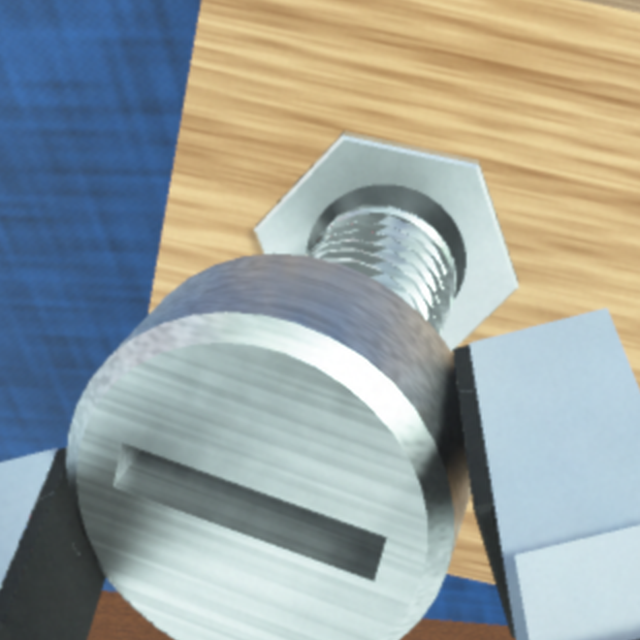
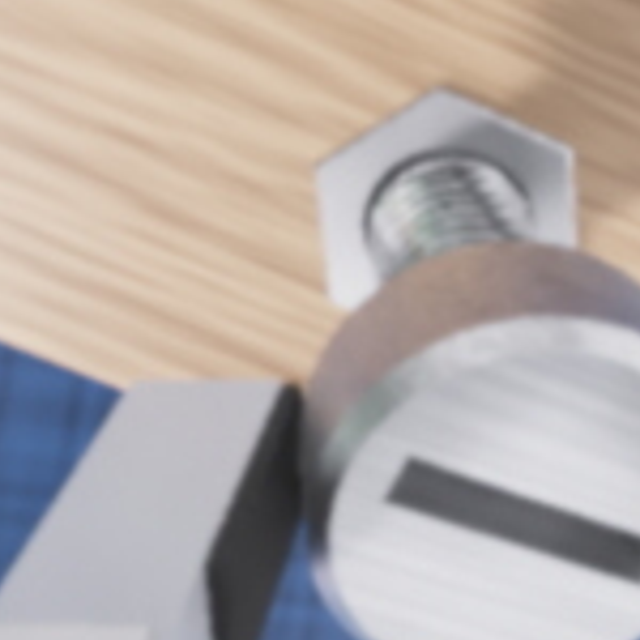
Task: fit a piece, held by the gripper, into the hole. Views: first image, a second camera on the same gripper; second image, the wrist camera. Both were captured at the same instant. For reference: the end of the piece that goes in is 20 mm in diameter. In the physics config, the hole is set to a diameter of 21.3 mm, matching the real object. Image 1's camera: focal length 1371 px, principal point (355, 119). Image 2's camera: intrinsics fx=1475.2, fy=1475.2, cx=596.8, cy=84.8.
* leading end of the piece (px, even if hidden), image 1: (385, 273)
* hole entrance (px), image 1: (385, 260)
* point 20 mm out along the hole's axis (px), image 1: (375, 325)
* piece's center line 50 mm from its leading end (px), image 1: (270, 470)
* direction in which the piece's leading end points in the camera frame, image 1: [0.24, -0.28, 0.93]
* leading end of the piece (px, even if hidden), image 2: (449, 230)
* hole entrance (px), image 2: (448, 227)
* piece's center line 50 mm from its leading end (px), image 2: (516, 474)
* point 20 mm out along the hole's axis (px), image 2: (442, 301)
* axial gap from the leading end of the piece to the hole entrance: 2.6 mm
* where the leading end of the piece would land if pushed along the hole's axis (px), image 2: (449, 221)
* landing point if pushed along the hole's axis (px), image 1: (386, 265)

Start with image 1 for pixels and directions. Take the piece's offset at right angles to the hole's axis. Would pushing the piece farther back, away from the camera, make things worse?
Yes

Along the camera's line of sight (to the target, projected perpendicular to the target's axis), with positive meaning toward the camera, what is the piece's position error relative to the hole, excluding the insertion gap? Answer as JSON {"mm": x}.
{"mm": -0.8}

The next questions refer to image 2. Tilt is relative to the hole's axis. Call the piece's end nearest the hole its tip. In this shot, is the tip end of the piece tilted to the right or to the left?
It's tilted to the left.

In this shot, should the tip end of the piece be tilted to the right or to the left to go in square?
It should be tilted to the right.

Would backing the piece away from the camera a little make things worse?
No
